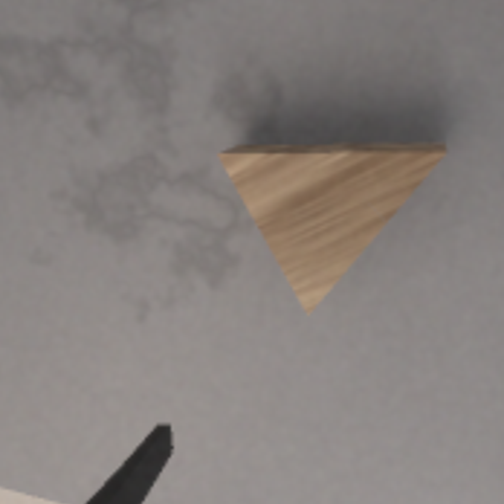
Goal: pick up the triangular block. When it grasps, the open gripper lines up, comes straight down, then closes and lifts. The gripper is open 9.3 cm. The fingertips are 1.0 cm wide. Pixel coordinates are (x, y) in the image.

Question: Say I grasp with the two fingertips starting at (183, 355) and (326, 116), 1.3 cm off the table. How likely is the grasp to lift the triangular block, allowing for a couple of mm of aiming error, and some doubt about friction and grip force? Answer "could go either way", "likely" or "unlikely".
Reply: could go either way
